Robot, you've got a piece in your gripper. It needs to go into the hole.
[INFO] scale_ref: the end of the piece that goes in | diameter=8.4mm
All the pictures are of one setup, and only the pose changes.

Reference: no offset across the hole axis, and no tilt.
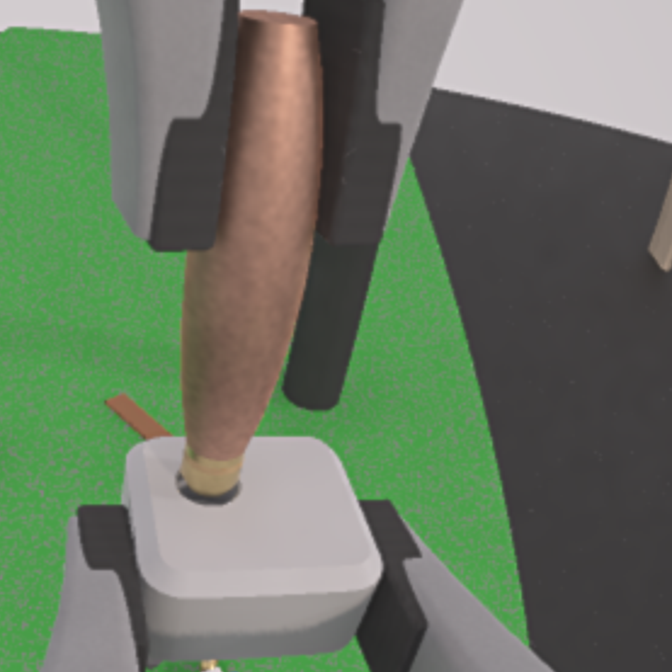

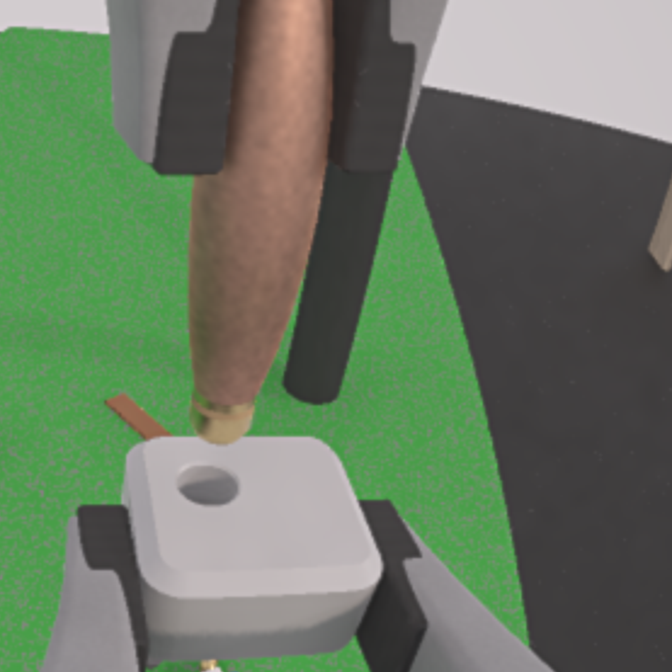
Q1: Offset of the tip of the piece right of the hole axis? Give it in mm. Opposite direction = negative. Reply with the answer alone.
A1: -0.1
